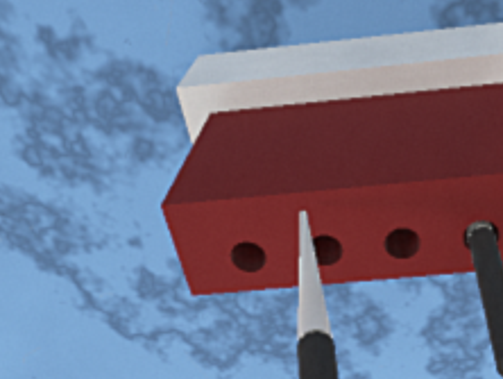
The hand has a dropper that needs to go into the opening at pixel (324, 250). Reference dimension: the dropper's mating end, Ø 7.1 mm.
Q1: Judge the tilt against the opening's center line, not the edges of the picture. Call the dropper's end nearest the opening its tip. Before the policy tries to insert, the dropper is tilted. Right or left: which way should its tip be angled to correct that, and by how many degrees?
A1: Right, 7 degrees

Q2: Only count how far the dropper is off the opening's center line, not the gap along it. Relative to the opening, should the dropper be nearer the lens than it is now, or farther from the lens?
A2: Farther

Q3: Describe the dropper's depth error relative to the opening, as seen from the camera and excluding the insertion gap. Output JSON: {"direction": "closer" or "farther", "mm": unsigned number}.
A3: {"direction": "closer", "mm": 13.9}

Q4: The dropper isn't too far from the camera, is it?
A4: No, it isn't.

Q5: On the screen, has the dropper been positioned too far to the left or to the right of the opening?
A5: It has been positioned too far to the left.
